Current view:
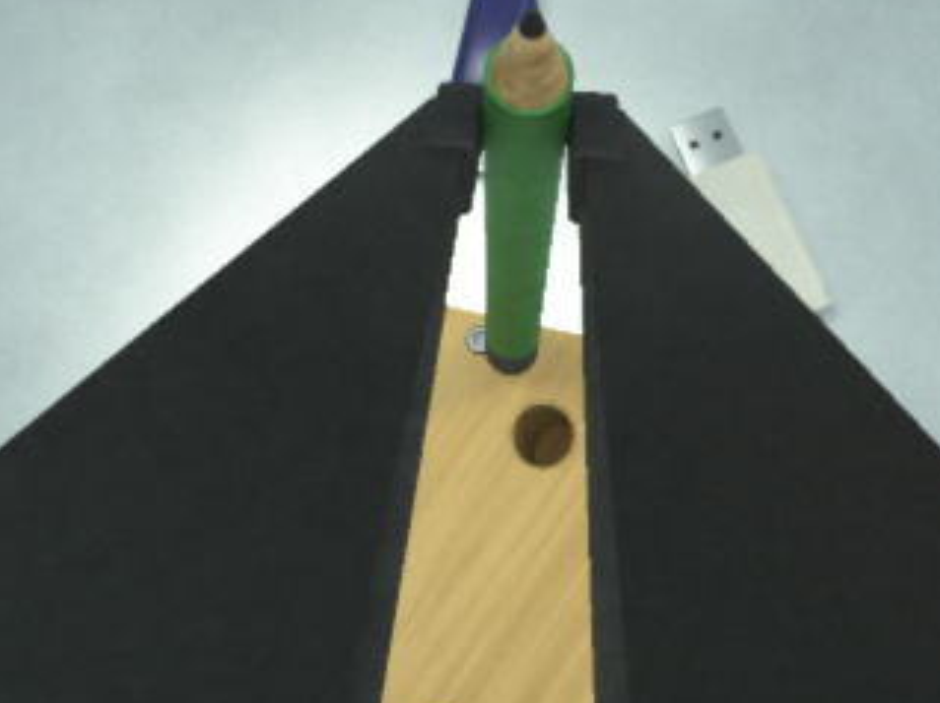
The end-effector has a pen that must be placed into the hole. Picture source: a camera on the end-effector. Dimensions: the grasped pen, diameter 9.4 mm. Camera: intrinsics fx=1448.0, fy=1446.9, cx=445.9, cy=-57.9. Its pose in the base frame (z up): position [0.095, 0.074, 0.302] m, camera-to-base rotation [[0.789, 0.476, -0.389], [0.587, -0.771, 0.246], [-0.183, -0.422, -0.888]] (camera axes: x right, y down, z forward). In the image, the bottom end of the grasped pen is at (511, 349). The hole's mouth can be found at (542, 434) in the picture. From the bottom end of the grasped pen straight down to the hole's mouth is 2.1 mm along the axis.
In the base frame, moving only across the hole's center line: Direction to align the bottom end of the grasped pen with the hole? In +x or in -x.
+x
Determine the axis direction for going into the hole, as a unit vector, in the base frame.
[0.00, 0.00, -1.00]
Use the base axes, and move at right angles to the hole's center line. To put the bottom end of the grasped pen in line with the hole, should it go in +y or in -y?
-y
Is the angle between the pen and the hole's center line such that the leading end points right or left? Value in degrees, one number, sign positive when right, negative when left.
-9
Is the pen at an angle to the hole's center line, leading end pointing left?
Yes
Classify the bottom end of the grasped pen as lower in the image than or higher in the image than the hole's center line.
Higher
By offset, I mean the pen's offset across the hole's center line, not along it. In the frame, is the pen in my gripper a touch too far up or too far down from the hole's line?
up
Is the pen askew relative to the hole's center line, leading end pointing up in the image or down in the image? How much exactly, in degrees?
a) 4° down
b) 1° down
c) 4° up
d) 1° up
a
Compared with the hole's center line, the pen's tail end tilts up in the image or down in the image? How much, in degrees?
Up, 4°
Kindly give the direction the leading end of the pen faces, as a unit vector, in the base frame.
[-0.09, -0.14, -0.99]
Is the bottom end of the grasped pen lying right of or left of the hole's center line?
Left
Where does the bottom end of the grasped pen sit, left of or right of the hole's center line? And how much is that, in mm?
Left, 4.8 mm
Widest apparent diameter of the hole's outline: 64 px
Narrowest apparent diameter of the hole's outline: 60 px
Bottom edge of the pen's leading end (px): (511, 371)
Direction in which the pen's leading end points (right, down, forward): [0.02, 0.48, 0.87]
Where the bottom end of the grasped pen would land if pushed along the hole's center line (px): (512, 352)
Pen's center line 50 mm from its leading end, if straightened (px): (461, 290)
